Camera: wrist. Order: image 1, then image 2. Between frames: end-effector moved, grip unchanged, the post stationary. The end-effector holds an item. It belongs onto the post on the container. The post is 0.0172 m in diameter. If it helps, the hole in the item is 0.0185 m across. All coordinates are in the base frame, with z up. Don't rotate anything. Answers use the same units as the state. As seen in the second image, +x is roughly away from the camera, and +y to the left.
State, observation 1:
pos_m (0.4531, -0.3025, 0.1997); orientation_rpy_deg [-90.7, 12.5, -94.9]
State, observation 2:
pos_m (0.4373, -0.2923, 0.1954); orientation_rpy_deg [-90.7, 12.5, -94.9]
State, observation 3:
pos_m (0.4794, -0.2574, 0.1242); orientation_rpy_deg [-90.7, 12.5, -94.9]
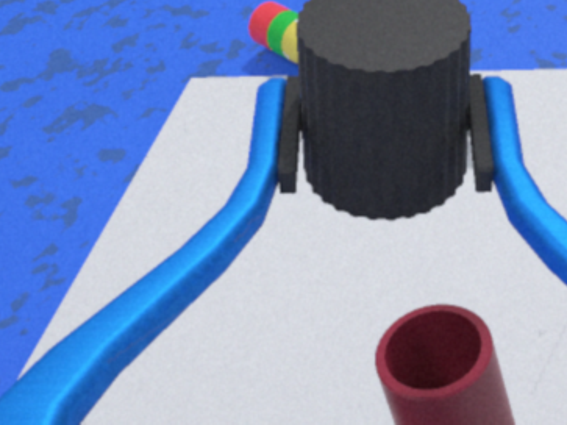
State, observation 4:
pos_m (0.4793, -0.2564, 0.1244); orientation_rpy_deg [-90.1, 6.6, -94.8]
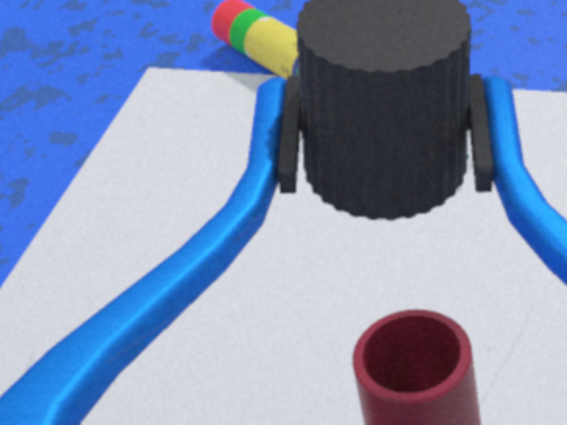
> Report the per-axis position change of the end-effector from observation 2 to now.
(0.0420, 0.0359, -0.0710)

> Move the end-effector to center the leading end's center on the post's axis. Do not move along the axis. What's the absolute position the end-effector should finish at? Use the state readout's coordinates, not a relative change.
(0.4729, -0.2560, 0.1244)

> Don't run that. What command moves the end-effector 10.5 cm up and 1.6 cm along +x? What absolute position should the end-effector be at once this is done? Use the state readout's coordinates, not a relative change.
(0.4953, -0.2564, 0.2294)
